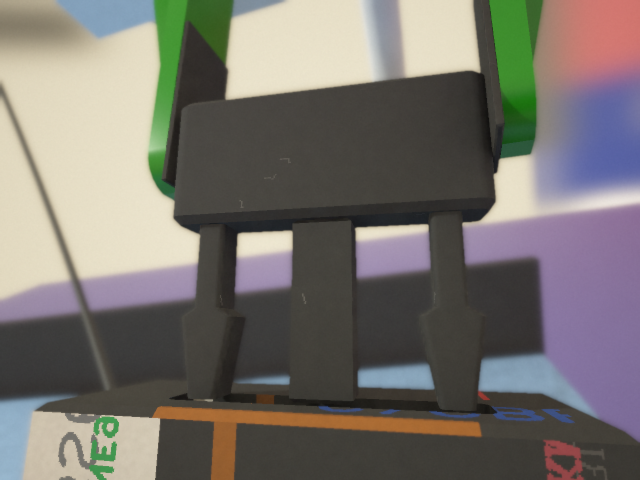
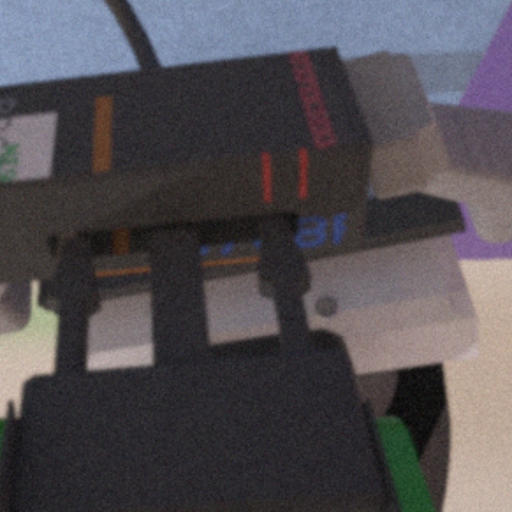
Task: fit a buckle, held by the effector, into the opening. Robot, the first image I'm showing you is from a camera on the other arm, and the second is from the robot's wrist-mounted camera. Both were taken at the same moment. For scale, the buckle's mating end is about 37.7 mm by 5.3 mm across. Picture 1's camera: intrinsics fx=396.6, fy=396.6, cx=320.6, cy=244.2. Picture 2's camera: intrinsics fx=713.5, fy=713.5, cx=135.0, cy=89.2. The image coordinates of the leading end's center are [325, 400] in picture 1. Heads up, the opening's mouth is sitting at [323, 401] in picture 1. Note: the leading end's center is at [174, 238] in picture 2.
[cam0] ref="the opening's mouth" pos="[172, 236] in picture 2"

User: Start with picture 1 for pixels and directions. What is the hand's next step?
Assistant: It's lined up and straight, so push it straight in.

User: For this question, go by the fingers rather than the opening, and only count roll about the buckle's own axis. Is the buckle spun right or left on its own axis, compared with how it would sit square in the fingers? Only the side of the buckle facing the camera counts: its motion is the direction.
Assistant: right
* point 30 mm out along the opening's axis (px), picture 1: [324, 169]
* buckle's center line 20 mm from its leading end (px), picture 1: [325, 239]
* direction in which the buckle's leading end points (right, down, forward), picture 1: [0.00, 0.98, -0.21]
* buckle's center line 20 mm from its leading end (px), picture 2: [182, 359]
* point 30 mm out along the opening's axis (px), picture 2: [185, 433]
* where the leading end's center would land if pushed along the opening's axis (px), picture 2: [174, 237]
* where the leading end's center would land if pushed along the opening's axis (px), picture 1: [325, 401]

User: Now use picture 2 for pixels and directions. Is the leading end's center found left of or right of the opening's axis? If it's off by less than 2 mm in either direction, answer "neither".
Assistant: neither
